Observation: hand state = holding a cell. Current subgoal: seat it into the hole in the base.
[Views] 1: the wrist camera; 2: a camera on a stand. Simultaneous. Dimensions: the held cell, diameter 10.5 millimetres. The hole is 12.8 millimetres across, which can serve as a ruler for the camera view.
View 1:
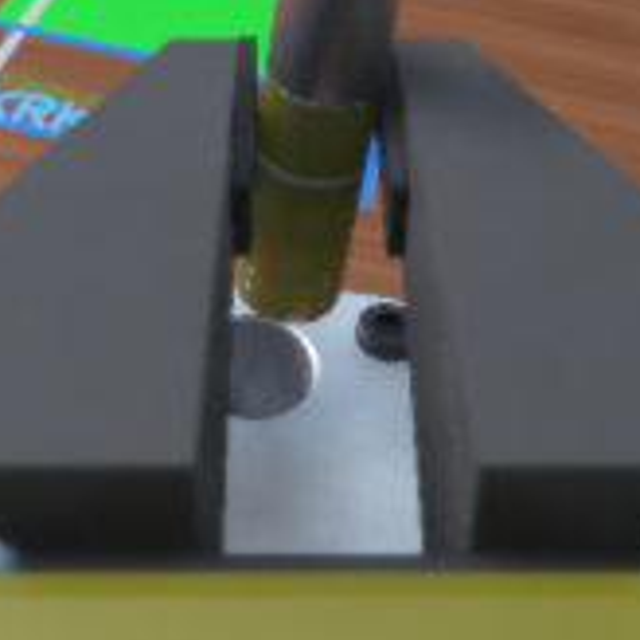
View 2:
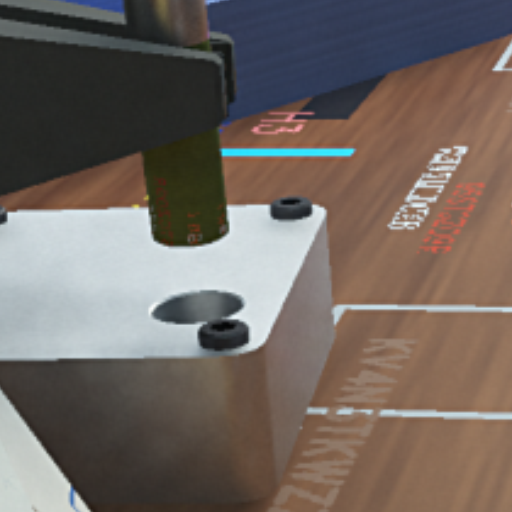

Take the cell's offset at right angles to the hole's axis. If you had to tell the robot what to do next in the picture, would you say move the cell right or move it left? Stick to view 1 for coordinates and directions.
I'd say move it left.
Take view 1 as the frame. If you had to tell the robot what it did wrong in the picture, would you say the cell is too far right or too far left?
I'd say it's too far right.
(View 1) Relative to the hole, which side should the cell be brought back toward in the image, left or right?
Left
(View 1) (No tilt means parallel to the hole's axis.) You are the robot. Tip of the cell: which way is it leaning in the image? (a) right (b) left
b
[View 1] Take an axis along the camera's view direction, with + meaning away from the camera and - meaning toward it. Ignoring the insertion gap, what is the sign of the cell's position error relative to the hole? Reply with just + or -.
+
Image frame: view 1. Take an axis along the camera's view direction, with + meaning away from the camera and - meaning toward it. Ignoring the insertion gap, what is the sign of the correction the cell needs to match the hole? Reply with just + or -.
-
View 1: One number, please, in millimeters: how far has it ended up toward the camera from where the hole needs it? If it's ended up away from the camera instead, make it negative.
-0.7 mm
